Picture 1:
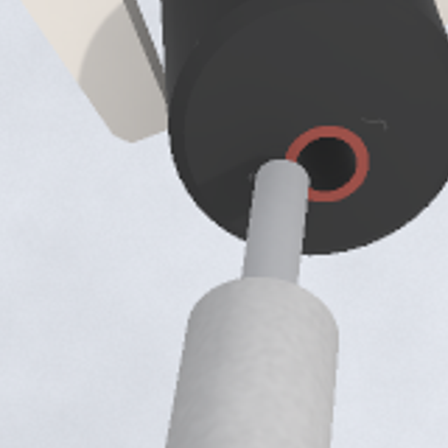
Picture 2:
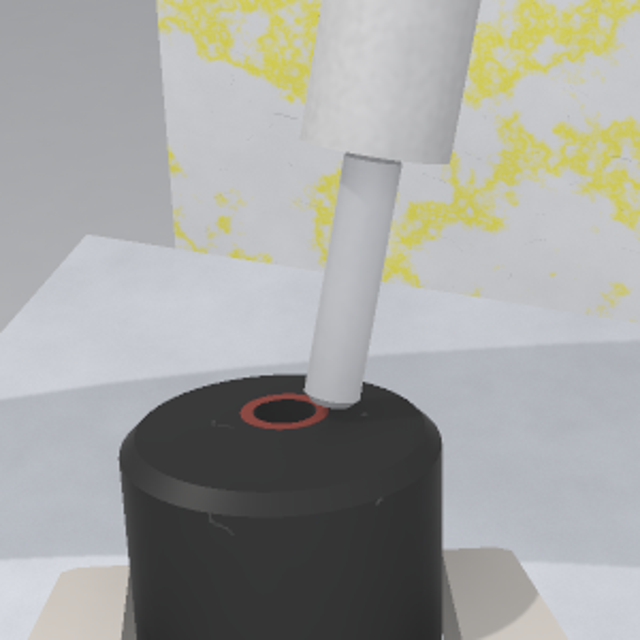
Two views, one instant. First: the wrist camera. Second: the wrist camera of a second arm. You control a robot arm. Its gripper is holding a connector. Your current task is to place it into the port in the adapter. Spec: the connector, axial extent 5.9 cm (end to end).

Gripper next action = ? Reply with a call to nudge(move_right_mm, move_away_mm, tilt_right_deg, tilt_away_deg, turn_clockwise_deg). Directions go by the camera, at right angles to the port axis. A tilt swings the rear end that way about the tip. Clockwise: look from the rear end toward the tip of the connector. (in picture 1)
nudge(3.4, 0.2, 11, -8, 0)
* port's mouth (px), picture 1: (326, 164)
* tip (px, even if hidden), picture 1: (283, 176)
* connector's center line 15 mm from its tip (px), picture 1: (266, 306)
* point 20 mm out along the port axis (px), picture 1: (358, 301)
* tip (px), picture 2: (330, 402)
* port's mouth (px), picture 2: (284, 411)
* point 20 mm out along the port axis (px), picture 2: (271, 134)
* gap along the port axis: 0.8 mm
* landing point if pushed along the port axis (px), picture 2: (331, 413)
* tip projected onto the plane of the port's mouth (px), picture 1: (282, 171)
